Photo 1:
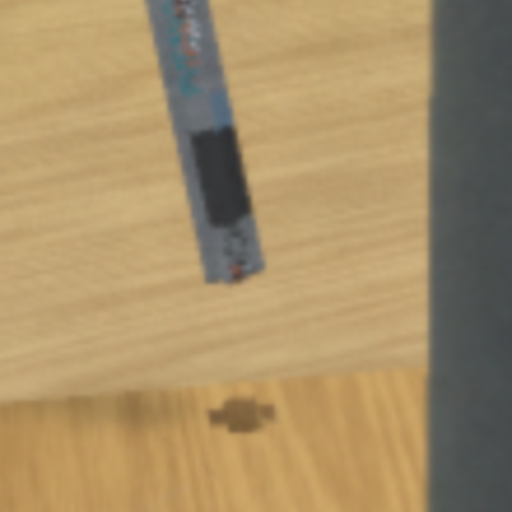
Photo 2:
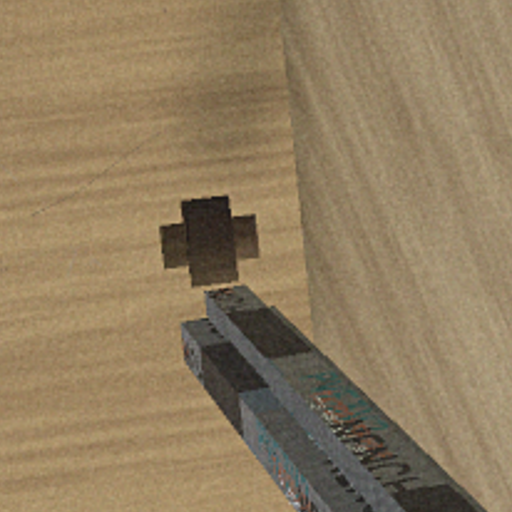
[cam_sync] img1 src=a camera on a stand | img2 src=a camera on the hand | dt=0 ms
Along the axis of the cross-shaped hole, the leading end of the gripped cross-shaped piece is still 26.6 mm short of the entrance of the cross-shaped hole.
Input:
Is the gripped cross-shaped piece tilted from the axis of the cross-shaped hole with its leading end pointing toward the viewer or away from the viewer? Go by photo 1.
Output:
Toward
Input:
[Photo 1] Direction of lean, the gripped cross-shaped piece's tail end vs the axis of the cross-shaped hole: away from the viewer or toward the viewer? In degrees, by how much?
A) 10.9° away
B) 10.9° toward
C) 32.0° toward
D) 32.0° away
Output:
A
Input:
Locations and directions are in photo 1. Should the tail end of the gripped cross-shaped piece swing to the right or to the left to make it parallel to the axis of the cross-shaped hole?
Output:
Right
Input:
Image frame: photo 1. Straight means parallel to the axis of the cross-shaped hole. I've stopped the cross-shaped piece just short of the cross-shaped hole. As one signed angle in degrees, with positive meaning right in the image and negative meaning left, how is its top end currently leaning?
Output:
-11.0°
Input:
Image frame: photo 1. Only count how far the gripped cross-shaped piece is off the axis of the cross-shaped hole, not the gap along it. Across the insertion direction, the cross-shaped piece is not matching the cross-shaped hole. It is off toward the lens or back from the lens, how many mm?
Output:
Back from the lens, 1.0 mm.
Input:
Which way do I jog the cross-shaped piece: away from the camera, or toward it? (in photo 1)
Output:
toward
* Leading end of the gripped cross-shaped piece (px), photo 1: (235, 276)
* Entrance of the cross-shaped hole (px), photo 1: (242, 415)
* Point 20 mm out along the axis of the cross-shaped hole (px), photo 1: (241, 312)
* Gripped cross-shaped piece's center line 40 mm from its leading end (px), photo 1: (188, 54)
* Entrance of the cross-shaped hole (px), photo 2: (209, 241)
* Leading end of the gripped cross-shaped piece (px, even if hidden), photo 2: (228, 332)
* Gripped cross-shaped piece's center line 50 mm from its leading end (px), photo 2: (368, 489)
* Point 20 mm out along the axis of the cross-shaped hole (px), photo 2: (216, 313)
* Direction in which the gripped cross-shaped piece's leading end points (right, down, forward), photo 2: [-0.38, -0.18, 0.91]
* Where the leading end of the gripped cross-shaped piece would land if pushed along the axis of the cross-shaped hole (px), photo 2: (218, 234)
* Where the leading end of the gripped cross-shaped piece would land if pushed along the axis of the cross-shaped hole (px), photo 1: (237, 412)
